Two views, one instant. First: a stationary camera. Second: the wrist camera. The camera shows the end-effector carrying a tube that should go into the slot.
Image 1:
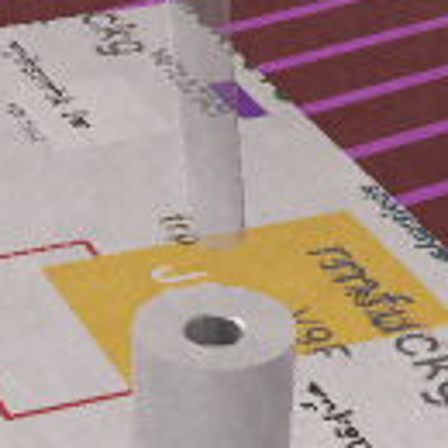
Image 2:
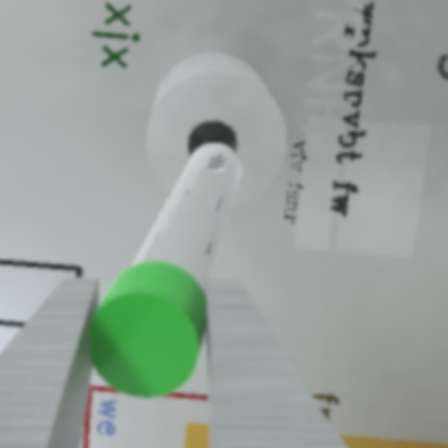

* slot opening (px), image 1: (214, 329)
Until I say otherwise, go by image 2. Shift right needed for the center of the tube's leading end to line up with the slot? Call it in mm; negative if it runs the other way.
0.0
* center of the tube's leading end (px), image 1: (218, 238)
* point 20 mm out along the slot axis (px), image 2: (214, 160)
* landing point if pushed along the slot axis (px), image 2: (212, 147)
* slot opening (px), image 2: (213, 145)
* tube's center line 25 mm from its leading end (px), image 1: (210, 150)
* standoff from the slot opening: 26.9 mm
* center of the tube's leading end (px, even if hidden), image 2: (215, 167)
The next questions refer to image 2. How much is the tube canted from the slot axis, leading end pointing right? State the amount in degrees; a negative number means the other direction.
7
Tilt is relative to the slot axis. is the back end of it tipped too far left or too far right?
left
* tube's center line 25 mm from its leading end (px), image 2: (205, 192)
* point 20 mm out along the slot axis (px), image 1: (216, 261)
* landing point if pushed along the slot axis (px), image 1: (214, 330)
